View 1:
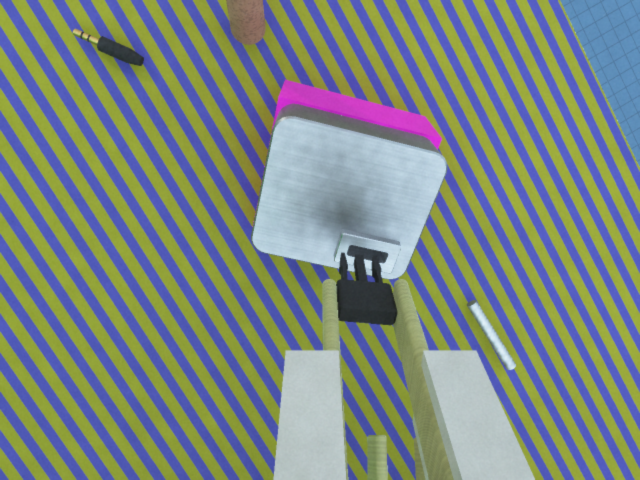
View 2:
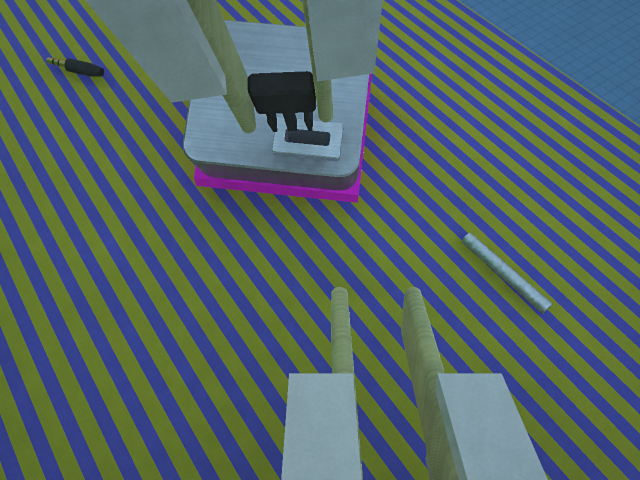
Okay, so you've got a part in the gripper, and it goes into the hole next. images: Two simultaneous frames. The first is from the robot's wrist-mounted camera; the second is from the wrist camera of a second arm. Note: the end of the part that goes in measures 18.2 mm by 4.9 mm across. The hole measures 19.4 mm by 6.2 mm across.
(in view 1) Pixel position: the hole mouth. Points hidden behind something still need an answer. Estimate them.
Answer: (367, 254)

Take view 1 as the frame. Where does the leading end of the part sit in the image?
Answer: (358, 258)

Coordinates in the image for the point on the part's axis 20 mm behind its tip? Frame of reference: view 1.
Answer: (362, 283)

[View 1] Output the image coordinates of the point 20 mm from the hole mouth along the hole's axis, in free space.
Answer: (372, 277)

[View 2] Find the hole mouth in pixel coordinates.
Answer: (307, 137)

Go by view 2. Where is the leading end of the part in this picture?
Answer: (292, 125)

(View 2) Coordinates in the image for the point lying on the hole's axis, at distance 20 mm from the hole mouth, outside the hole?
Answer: (303, 120)

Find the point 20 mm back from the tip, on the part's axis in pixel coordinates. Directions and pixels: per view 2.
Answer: (287, 107)

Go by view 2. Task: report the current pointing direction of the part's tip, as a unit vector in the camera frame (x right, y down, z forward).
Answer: [0.05, 0.13, 0.99]

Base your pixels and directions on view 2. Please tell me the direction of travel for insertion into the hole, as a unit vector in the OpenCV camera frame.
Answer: [0.05, 0.13, 0.99]

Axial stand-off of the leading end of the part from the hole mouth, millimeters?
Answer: 9 mm

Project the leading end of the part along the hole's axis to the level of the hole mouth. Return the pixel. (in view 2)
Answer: (294, 132)

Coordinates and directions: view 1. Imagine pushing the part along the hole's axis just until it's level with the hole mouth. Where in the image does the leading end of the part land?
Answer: (356, 249)

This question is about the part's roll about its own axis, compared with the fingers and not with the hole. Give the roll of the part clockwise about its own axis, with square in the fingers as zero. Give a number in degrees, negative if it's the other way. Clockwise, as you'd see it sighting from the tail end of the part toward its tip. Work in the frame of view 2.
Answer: 6.2

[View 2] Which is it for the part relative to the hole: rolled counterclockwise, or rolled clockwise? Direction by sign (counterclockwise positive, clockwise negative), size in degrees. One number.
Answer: 7.9

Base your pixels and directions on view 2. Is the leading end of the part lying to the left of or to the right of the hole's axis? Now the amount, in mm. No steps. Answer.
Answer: 5 mm left

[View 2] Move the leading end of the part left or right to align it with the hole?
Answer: Right

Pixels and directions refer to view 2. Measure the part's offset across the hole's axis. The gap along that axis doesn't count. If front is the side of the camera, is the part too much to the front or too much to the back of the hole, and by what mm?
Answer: Too much to the back, 3 mm.

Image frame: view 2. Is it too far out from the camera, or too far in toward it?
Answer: Too far out from the camera, 3 mm.
